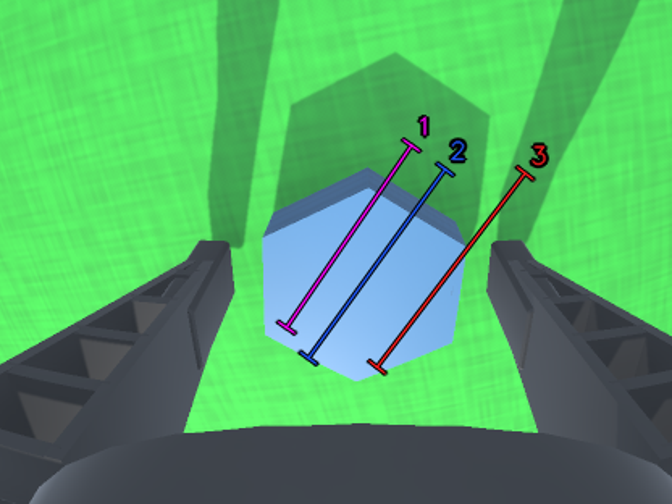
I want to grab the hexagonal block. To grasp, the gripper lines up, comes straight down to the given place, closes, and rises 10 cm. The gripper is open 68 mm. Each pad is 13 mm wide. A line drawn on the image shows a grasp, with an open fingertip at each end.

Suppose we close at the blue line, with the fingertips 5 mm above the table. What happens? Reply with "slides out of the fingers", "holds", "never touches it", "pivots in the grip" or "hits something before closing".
holds
